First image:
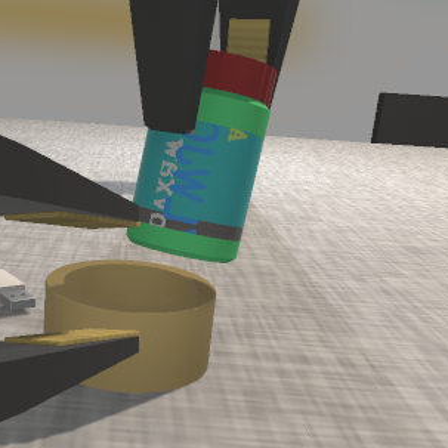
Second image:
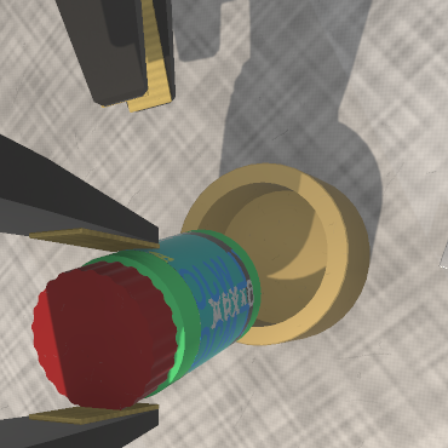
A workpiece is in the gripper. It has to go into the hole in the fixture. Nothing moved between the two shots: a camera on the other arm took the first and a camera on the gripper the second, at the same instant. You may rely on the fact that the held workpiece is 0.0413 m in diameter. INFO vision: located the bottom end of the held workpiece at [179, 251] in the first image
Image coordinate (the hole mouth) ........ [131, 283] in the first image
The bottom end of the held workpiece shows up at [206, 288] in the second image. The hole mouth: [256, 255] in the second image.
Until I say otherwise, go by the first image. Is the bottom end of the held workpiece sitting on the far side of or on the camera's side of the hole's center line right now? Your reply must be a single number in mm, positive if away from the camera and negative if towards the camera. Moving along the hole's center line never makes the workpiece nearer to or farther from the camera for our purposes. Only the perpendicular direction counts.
2

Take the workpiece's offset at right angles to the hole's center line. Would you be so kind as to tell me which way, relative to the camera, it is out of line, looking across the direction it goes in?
Away from the camera

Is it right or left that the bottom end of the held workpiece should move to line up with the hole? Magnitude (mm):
Left, 17 mm

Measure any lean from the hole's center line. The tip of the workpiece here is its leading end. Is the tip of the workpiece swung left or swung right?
It's swung left.

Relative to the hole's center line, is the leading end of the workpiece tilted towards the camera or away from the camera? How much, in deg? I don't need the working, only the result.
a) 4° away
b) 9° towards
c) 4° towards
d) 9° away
b

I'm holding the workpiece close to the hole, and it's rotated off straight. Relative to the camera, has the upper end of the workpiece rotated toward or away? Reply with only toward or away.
away
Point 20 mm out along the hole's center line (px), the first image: [135, 231]
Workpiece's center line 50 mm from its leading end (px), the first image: [209, 114]
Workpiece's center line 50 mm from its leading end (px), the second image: [127, 325]
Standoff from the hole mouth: 13 mm
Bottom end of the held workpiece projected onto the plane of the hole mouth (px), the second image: [223, 288]
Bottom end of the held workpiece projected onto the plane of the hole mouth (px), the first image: [176, 285]

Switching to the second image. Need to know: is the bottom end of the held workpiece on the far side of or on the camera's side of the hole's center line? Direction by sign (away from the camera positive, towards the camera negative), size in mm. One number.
12
